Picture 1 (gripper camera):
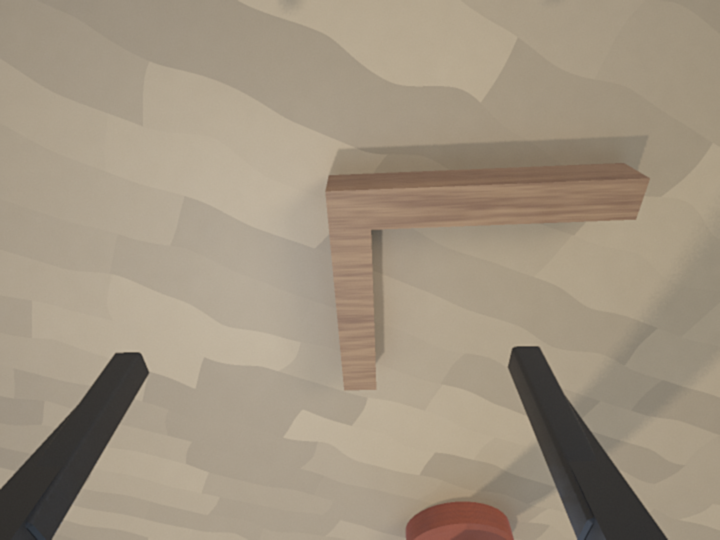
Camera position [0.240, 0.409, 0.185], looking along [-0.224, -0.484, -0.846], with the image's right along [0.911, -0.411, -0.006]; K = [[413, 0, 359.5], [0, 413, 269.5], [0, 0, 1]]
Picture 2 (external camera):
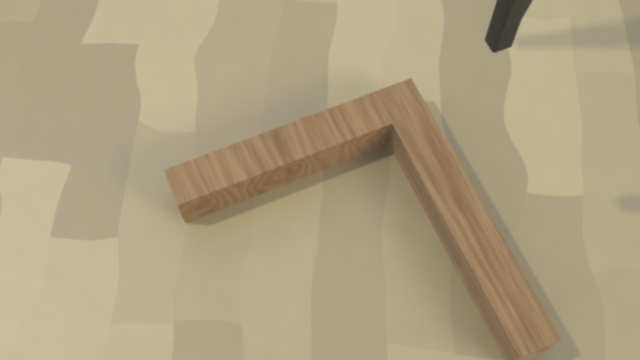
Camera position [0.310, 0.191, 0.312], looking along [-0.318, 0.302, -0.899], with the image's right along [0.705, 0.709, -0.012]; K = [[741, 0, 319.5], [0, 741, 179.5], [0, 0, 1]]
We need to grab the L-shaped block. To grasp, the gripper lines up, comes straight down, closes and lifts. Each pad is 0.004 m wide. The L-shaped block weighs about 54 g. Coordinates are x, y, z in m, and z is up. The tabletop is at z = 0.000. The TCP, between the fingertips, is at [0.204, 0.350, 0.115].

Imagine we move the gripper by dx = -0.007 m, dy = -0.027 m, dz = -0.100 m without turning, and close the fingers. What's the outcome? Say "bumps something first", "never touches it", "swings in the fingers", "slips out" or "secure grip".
secure grip

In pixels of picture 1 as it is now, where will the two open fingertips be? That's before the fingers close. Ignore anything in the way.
[266, 252] and [444, 249]

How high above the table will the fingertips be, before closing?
0.015 m

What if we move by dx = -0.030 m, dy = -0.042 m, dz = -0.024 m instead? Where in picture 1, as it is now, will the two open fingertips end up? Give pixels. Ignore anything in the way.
[188, 418] and [431, 415]

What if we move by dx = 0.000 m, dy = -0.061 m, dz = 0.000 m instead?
[279, 495] and [557, 493]
